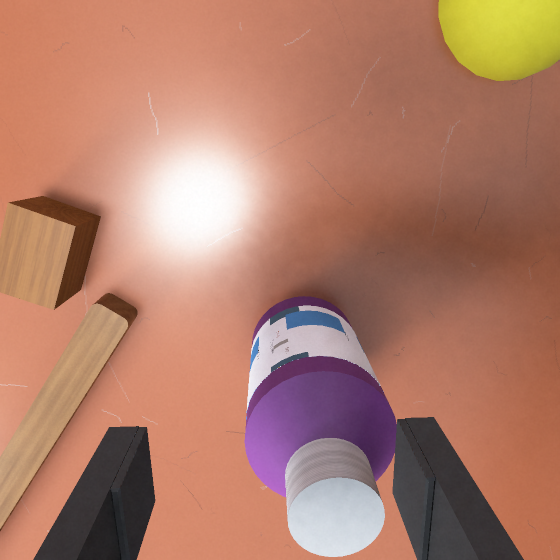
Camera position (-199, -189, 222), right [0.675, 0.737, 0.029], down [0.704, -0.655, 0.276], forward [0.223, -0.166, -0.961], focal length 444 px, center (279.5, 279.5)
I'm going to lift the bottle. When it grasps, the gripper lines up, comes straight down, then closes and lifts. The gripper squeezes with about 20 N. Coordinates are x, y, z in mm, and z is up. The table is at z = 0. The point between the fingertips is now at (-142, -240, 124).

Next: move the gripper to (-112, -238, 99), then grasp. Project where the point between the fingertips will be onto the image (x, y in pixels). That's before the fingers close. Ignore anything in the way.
(338, 459)

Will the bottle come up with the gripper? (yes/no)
yes
